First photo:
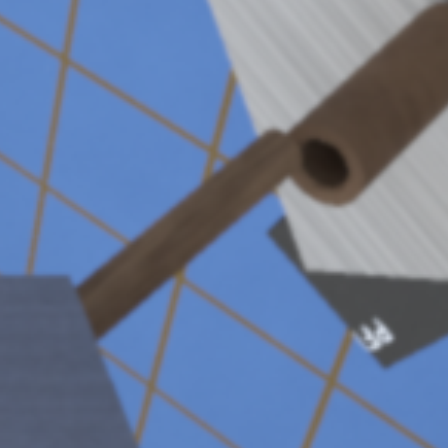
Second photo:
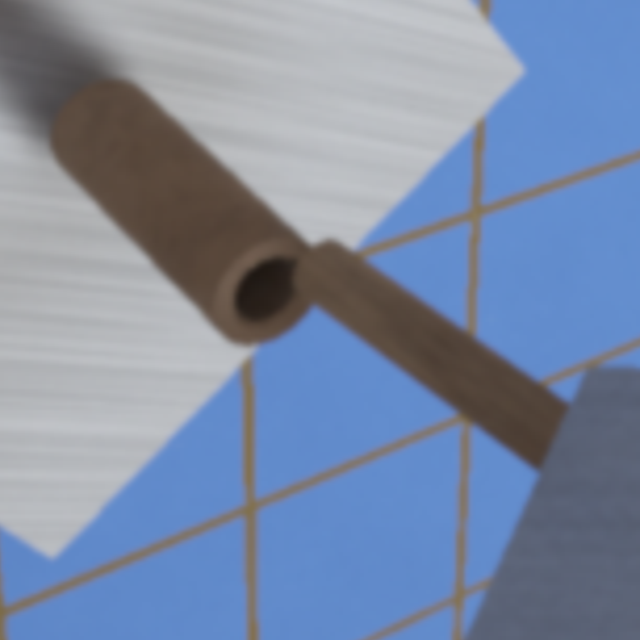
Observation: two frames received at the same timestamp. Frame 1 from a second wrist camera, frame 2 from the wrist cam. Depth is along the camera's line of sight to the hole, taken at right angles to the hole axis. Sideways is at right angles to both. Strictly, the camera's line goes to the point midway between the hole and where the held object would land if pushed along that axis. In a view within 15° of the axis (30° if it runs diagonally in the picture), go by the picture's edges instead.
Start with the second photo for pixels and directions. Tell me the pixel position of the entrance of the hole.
(269, 292)
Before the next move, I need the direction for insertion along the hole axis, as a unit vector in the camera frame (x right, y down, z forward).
[-0.64, -0.41, 0.65]
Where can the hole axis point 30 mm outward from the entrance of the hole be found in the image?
(514, 533)
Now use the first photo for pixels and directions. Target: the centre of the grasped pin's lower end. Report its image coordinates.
(281, 150)
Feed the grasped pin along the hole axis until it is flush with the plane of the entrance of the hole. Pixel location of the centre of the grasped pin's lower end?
(283, 148)
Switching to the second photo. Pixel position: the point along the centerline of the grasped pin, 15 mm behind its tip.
(448, 361)
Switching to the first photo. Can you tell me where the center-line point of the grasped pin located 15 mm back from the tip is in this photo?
(181, 234)
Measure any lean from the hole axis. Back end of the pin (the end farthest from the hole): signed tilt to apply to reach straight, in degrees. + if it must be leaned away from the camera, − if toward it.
-5°
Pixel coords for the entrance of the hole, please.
(321, 165)
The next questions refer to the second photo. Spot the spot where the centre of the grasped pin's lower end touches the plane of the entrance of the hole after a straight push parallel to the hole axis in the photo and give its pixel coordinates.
(318, 266)
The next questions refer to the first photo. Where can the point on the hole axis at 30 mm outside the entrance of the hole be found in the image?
(129, 348)
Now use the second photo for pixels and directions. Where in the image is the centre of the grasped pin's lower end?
(321, 269)
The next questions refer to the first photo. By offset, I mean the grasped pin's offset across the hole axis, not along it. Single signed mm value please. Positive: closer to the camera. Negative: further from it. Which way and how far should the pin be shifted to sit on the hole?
2.1
